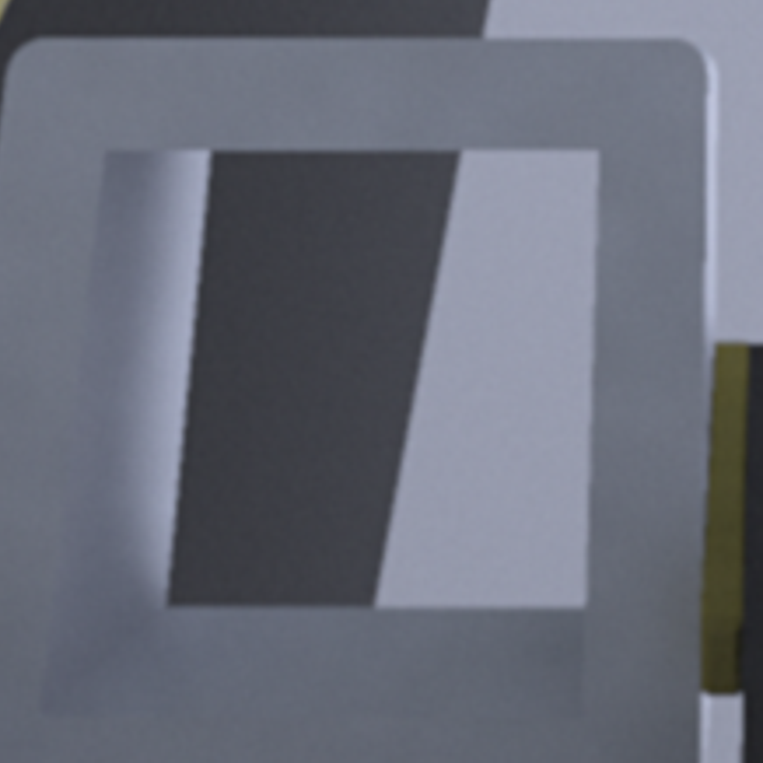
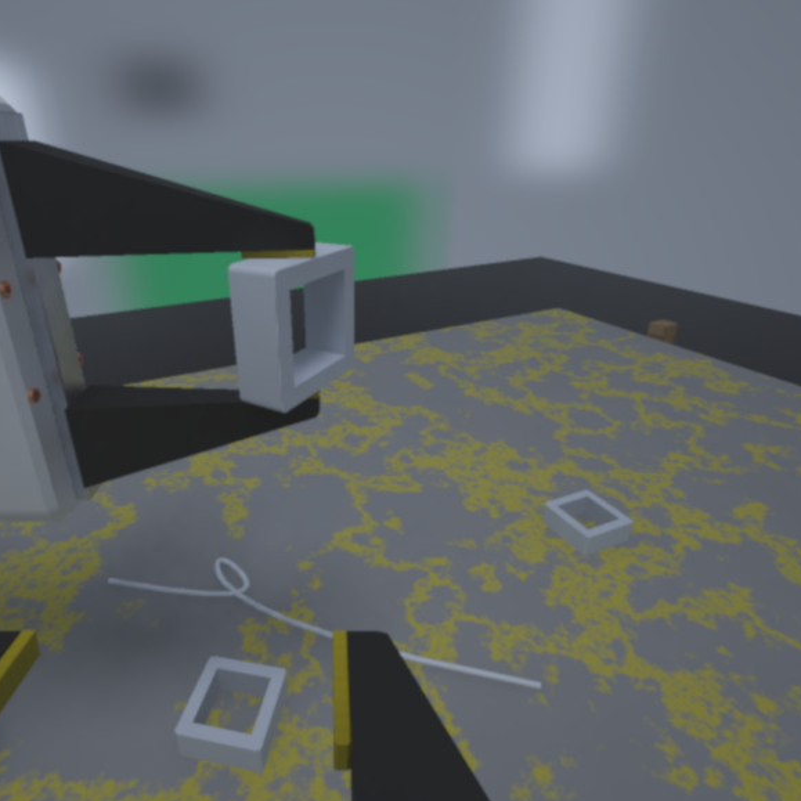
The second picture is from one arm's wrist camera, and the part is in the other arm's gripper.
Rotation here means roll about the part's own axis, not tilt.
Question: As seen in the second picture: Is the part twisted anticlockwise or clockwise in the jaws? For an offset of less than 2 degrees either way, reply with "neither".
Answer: neither
